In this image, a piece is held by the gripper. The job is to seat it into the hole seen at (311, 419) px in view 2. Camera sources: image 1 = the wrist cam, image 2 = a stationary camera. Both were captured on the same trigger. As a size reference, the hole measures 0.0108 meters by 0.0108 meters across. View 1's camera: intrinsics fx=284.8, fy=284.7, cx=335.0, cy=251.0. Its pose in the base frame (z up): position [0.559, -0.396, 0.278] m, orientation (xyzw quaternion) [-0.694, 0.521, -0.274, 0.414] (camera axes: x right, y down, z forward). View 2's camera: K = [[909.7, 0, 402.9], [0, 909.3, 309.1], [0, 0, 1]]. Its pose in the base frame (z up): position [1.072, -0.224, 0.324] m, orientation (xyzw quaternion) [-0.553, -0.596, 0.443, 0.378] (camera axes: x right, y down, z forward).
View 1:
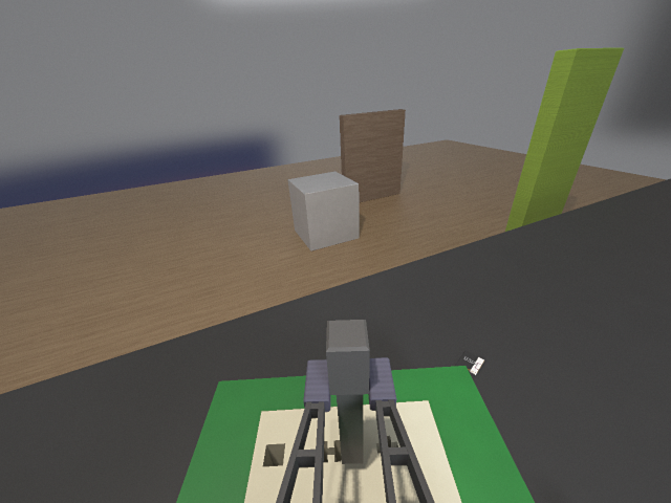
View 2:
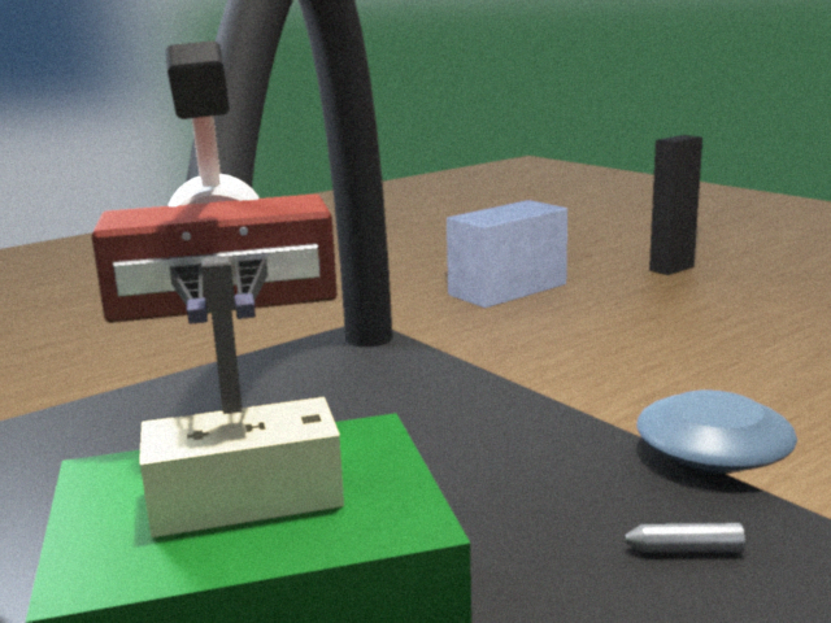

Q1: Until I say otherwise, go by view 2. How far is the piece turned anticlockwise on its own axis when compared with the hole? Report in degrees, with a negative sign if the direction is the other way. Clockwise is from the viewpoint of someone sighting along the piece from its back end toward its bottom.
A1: -2
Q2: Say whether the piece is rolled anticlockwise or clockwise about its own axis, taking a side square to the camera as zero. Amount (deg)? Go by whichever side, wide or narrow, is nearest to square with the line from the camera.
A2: Can't tell exactly from this view: somewhere between 8° clockwise and 23° anticlockwise. I'd look again from closer, or from another side.
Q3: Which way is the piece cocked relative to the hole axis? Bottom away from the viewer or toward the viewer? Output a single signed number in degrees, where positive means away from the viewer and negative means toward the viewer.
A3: 0
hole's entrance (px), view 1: (274, 454)
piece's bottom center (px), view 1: (352, 451)
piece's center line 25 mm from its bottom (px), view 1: (350, 424)
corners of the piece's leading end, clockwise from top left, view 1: (341, 440), (361, 440), (363, 463), (341, 464)
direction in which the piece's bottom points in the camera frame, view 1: [0.05, 0.86, 0.51]
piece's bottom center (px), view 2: (232, 409)
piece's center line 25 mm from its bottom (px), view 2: (227, 367)
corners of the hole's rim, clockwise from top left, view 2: (300, 416), (319, 413), (322, 421), (302, 424)
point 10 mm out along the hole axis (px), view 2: (309, 402)
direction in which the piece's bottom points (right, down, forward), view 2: [0.04, 0.95, 0.32]
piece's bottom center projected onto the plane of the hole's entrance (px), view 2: (234, 425)
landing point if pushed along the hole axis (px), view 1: (352, 461)
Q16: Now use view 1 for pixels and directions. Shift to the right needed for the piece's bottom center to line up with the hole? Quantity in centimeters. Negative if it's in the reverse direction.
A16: -3.97
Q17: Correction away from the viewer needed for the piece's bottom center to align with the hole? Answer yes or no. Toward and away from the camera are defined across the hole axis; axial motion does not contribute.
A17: yes
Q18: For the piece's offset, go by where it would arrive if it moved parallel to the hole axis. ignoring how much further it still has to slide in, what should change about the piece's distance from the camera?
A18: make it farther
